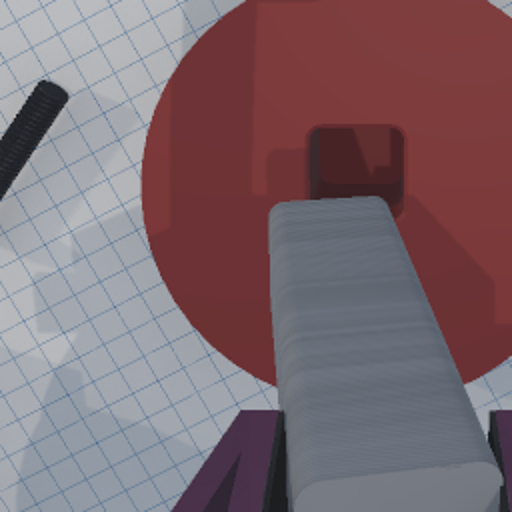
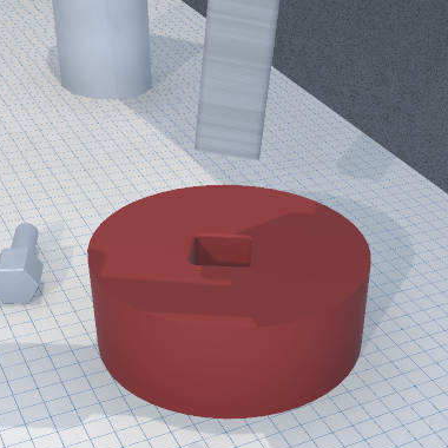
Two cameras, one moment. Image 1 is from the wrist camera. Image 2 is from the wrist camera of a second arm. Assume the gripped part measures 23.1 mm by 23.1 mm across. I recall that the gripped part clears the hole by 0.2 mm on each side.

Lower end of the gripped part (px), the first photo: (329, 254)
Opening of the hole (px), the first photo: (356, 175)
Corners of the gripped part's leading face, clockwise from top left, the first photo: (268, 202), (388, 195), (387, 303), (270, 313)
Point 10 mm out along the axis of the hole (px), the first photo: (354, 186)
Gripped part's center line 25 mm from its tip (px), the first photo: (345, 323)
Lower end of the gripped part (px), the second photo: (228, 148)
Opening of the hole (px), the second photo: (221, 249)
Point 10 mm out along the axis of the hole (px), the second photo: (221, 227)
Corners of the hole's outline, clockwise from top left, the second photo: (194, 233), (252, 236), (250, 266), (189, 263)
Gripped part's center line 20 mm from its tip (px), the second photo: (234, 93)
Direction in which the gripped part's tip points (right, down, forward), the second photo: [-0.19, 0.89, 0.41]
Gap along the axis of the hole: 45.2 mm
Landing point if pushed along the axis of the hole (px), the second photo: (228, 254)
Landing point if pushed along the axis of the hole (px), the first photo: (343, 186)

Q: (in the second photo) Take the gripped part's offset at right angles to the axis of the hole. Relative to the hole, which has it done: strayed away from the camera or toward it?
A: toward

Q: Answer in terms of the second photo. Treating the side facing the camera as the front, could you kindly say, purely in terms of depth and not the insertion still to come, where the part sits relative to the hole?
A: In front of it

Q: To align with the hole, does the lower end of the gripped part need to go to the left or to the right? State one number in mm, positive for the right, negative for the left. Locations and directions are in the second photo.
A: -2.7

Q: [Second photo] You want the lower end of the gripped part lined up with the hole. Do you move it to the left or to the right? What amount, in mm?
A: 2.7 mm left

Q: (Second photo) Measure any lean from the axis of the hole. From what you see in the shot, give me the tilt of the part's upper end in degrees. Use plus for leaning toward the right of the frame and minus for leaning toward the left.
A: 6°

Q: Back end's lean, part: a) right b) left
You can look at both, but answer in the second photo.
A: a

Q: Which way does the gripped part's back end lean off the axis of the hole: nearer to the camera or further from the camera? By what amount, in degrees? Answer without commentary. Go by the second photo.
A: 10 deg further

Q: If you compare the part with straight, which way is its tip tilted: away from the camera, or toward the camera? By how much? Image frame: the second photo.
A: Toward the camera, 10 degrees

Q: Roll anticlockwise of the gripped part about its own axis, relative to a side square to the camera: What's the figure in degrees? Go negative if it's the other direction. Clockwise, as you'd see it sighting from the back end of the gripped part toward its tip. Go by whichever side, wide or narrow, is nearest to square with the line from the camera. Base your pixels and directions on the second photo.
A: -1

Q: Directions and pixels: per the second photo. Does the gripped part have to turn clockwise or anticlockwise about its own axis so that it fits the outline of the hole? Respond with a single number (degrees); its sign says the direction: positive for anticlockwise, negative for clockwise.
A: 0
